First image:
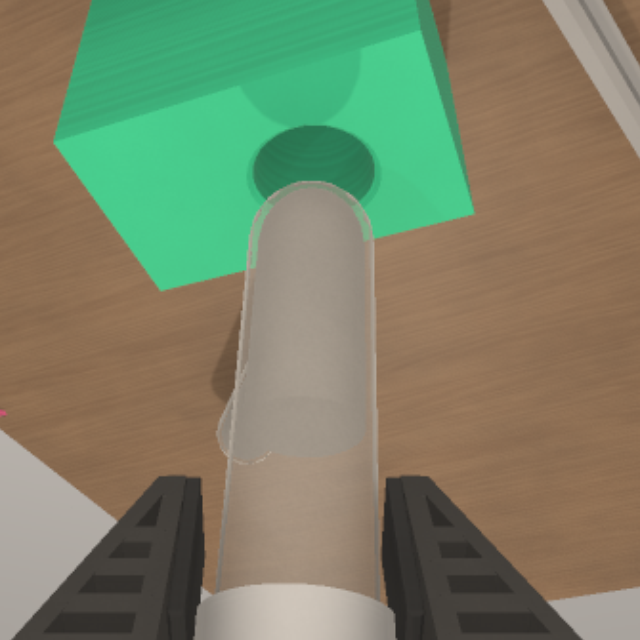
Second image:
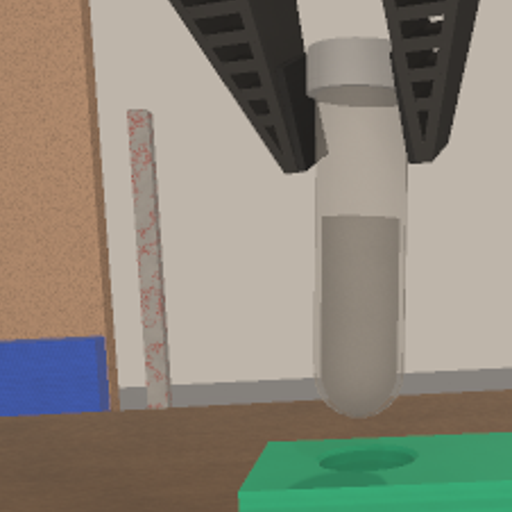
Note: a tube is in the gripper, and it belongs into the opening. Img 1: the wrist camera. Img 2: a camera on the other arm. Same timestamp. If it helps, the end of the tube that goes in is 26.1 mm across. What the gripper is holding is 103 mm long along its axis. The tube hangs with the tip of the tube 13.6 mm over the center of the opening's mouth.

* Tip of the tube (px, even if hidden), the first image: (313, 198)
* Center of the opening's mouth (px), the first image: (313, 177)
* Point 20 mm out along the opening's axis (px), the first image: (315, 239)
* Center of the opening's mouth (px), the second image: (366, 457)
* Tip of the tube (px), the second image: (358, 416)
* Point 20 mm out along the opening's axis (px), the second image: (363, 390)
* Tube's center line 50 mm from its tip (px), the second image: (360, 242)
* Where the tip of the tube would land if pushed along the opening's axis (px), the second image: (360, 462)
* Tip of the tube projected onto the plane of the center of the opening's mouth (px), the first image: (312, 157)

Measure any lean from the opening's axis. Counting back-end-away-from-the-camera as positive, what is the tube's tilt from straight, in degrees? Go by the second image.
2 degrees

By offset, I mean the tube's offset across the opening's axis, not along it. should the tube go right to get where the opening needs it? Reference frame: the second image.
yes

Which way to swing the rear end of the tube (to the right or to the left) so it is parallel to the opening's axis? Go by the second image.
Left

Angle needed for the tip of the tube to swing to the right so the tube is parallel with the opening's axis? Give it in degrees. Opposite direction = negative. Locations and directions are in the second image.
+3

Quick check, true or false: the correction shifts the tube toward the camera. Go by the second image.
False

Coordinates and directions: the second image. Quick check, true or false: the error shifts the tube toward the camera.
True

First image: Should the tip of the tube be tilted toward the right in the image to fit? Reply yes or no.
no

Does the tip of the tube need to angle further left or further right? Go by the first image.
Further left
